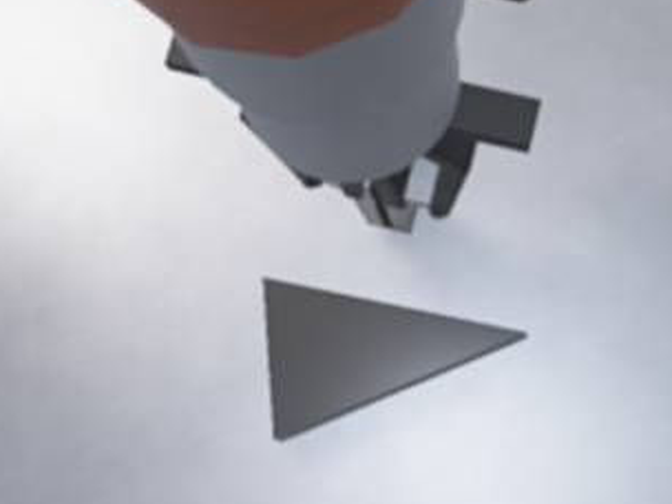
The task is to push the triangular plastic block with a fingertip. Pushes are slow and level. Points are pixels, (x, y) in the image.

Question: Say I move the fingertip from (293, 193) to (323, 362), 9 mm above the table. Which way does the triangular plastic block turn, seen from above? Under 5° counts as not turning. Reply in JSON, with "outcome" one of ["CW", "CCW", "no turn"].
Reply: {"outcome": "CCW"}

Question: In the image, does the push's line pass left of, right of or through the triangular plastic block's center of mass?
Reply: Left of it

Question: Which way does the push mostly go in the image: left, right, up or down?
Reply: down
